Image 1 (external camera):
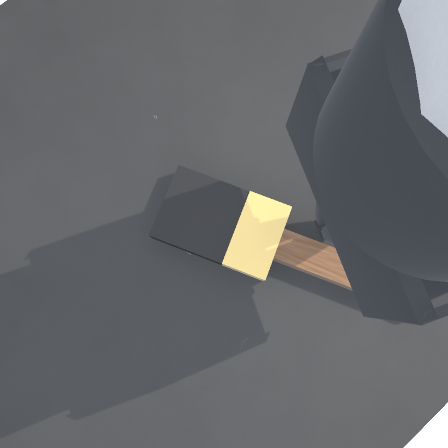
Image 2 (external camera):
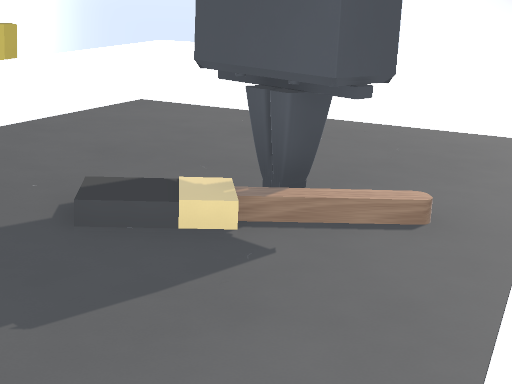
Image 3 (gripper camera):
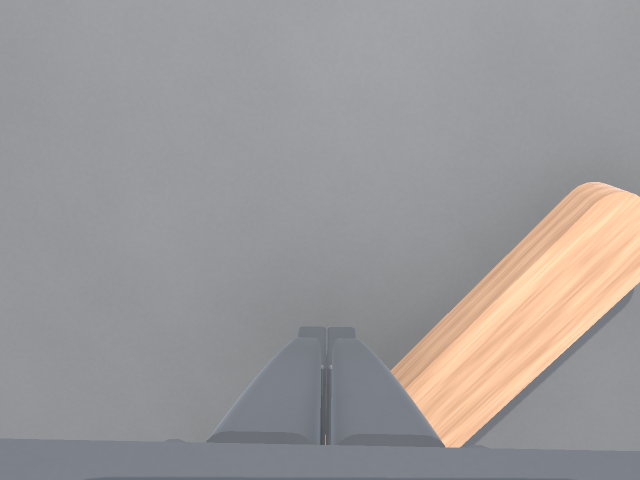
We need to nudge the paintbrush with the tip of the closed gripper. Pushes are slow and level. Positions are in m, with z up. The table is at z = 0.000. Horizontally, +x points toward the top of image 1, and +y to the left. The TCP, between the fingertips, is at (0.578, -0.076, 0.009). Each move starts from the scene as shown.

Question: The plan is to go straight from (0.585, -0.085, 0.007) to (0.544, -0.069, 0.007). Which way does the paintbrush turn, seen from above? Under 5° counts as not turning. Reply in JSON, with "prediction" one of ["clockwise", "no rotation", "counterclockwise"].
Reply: {"prediction": "clockwise"}

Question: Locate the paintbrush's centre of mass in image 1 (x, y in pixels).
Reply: (271, 242)

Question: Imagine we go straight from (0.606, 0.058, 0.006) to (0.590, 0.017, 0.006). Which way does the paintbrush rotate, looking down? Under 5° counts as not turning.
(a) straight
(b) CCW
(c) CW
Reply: a

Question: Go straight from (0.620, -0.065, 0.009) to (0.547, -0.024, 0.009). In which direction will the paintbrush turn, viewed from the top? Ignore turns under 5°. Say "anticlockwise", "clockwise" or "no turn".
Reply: anticlockwise

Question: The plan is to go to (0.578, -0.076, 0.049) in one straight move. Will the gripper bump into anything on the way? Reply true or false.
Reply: false

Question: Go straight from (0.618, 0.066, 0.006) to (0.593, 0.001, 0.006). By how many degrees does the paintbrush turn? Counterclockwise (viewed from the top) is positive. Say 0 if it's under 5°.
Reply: 0

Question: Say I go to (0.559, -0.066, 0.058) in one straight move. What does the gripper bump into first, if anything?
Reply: Nothing

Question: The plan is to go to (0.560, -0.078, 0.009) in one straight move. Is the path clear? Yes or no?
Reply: No

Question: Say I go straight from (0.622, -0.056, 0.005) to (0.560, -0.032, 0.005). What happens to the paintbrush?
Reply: It slides, and turns counterclockwise by about 25° (seen from above).
